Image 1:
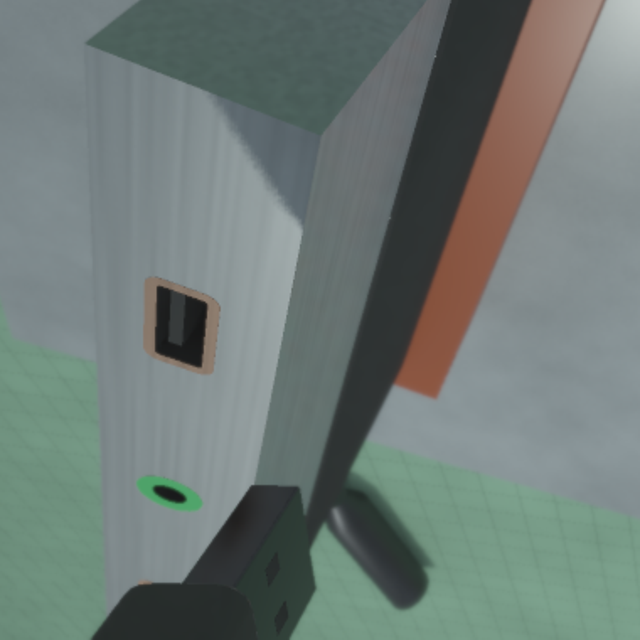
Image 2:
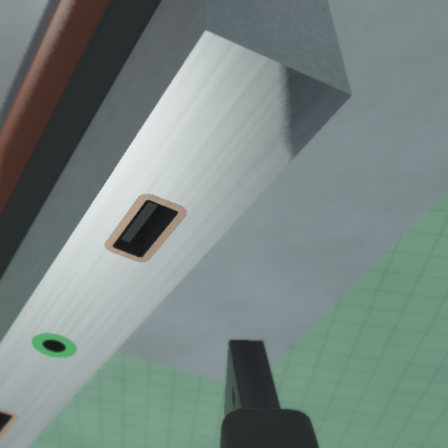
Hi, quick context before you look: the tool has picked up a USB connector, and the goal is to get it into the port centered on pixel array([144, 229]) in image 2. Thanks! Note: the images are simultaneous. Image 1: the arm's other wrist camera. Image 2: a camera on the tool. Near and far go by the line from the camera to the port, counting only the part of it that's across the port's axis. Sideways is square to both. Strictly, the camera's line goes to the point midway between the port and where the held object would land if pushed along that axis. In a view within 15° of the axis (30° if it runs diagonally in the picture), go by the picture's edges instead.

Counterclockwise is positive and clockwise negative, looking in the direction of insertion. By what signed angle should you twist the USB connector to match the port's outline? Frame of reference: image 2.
-24°
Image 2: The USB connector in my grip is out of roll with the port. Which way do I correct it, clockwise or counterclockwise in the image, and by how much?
Clockwise, by 24°.
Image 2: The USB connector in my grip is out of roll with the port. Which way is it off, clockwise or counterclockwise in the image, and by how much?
Counterclockwise, by 24°.
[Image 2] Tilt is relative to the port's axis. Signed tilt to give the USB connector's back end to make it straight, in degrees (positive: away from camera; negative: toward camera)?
+19°
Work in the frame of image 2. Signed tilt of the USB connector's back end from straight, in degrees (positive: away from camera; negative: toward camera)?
-19°
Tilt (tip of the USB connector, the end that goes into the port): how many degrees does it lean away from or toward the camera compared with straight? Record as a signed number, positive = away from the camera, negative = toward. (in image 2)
19°
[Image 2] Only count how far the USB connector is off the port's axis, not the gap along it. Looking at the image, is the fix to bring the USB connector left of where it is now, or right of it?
The fix is to bring it left.
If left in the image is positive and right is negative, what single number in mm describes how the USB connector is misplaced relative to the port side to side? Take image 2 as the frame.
-14 mm
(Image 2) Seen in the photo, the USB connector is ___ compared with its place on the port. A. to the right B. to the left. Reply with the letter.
A
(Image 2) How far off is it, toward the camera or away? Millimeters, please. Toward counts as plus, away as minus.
-12 mm
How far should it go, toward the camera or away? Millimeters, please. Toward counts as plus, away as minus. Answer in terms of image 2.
+12 mm
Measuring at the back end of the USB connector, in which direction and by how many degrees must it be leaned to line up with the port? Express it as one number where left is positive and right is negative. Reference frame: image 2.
+7°
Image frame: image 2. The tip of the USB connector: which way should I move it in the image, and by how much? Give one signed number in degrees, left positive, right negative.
-7°
